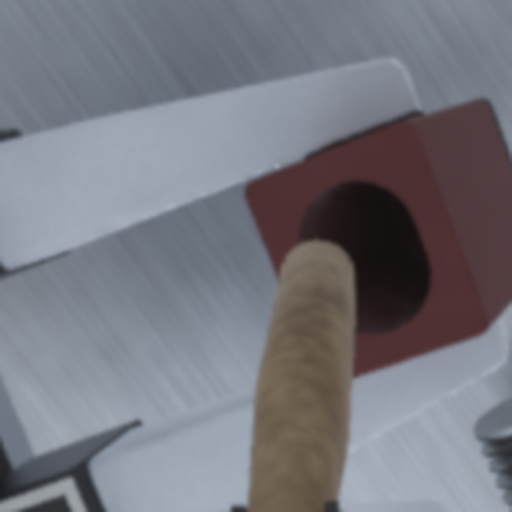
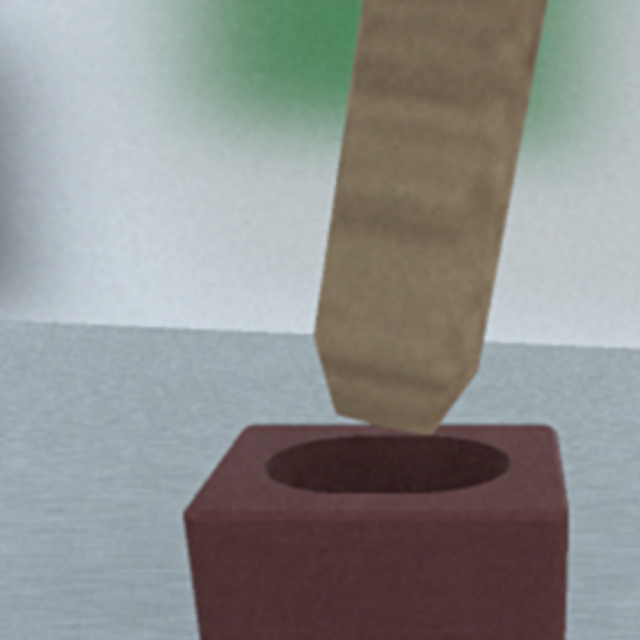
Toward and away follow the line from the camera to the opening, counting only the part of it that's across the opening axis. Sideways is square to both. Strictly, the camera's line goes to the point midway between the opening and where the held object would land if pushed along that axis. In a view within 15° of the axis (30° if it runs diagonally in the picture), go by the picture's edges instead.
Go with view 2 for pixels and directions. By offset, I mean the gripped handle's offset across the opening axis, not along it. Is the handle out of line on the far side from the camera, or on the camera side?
On the camera side, 3.8 mm.

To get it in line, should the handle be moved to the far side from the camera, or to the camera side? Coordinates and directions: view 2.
To the far side from the camera, 3.8 mm.

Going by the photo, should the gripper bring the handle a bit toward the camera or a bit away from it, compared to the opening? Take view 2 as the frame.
A bit away from the camera, 3.8 mm.

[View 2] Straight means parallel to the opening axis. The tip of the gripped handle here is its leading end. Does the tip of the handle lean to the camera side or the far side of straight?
It leans to the camera side, by 11°.

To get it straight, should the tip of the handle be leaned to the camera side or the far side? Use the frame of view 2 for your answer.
Lean it 11° to the far side.

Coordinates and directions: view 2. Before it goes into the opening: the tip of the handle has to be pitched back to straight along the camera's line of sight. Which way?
Away from the lens

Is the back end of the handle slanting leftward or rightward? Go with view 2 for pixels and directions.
It slants rightward.

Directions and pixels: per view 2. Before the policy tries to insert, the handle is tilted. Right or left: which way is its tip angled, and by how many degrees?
Left, 13 degrees
